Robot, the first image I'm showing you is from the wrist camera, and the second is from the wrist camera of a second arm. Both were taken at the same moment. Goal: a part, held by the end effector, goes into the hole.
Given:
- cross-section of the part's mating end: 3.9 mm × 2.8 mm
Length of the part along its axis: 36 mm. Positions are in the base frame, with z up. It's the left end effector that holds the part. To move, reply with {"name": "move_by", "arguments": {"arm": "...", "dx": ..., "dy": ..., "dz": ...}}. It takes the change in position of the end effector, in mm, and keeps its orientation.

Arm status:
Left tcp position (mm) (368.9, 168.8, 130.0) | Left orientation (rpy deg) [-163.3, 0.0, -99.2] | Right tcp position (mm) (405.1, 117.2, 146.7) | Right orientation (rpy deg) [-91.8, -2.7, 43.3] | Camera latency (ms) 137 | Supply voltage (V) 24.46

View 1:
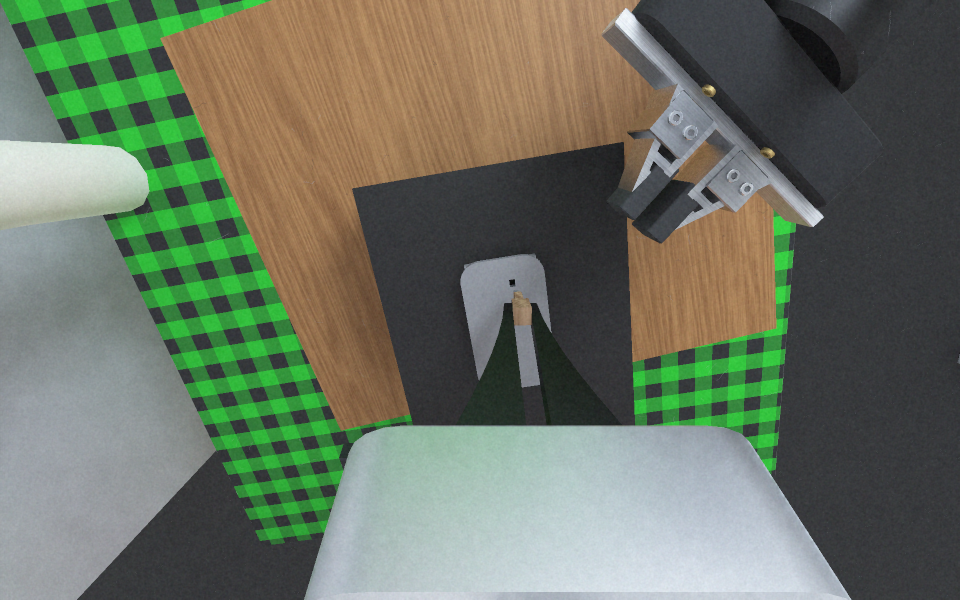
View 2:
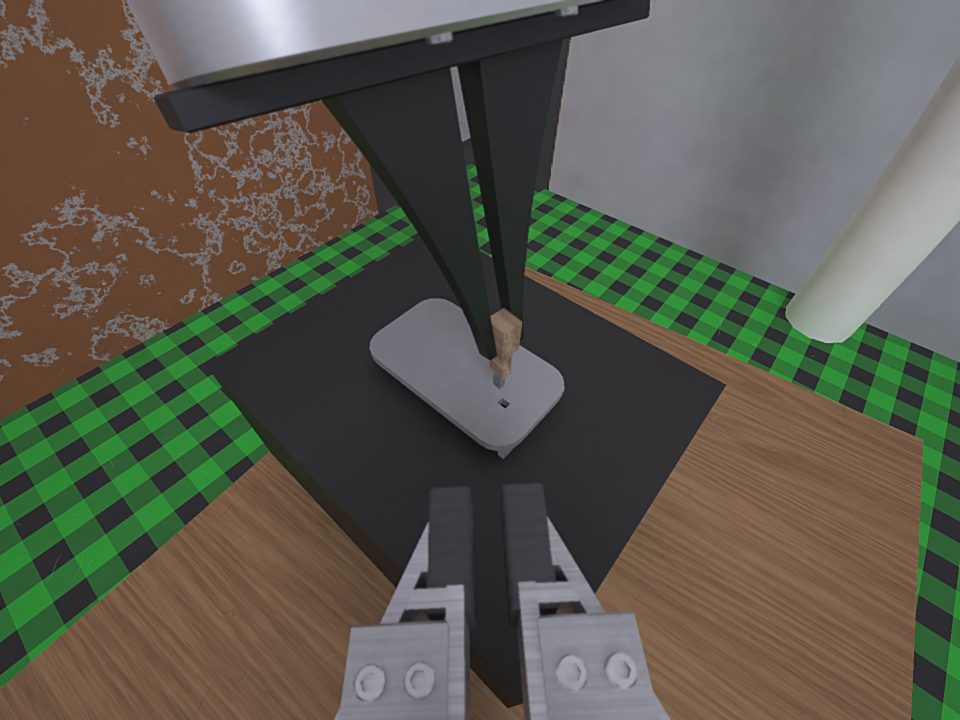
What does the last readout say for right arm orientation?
[-91.8, -2.7, 43.3]
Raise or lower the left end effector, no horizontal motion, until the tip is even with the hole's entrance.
{"name": "move_by", "arguments": {"arm": "left", "dx": 0.0, "dy": 0.0, "dz": -11.0}}
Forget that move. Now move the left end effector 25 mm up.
{"name": "move_by", "arguments": {"arm": "left", "dx": 0.0, "dy": 0.0, "dz": 25.0}}
